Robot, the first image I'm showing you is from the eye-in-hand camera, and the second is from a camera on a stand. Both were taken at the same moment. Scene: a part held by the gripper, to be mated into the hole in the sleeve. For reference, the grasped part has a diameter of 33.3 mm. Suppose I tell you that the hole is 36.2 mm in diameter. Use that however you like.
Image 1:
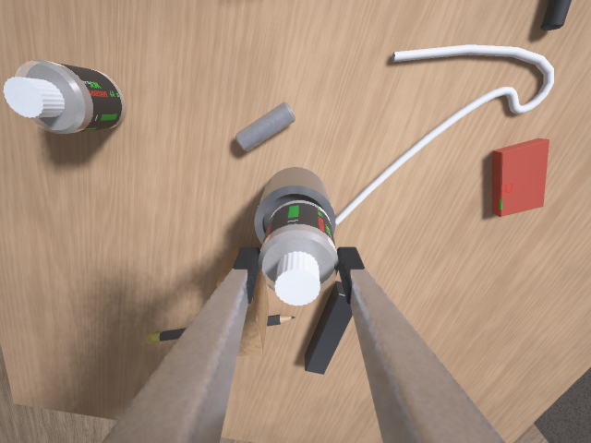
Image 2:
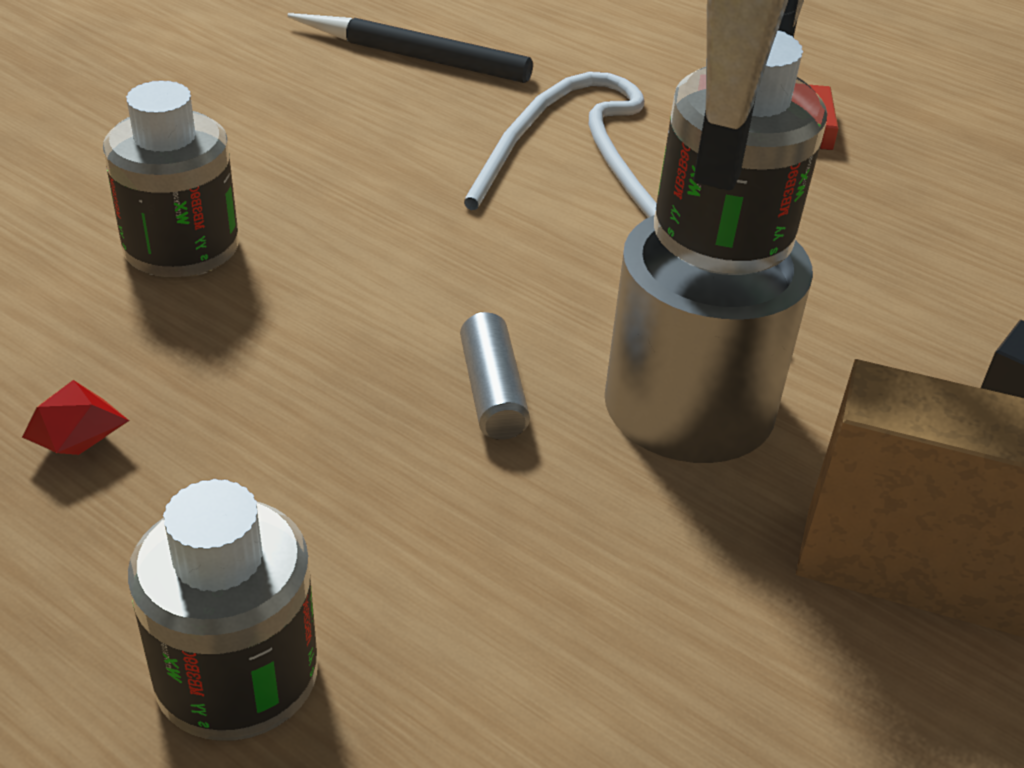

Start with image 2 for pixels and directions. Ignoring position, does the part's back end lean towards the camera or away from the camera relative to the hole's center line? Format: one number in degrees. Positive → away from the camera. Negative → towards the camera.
-2

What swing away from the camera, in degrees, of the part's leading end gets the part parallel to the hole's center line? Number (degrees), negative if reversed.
-2
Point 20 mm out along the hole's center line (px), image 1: (295, 241)
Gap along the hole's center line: 5.2 mm
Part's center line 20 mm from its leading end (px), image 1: (298, 247)
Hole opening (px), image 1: (295, 224)
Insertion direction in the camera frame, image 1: [0.00, -0.40, 0.92]
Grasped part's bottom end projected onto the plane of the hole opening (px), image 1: (299, 224)
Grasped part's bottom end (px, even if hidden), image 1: (299, 228)
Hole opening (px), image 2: (717, 259)
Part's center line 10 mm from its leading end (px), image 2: (729, 201)
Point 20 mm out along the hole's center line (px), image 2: (731, 188)
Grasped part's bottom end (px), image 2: (722, 236)
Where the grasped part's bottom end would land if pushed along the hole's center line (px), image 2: (719, 253)
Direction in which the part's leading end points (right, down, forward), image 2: [-0.06, 0.72, 0.69]

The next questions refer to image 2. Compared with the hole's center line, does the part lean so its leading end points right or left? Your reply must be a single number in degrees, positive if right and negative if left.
-1

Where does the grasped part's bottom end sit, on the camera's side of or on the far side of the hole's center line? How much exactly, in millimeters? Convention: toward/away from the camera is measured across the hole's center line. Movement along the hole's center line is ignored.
2.5 mm to the far side

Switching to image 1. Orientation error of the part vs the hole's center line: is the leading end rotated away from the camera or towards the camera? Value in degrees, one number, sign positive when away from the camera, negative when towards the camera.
-1

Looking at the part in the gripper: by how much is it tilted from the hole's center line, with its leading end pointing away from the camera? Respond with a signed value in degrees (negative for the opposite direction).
-1

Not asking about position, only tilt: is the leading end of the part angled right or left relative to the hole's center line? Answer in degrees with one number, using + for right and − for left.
2
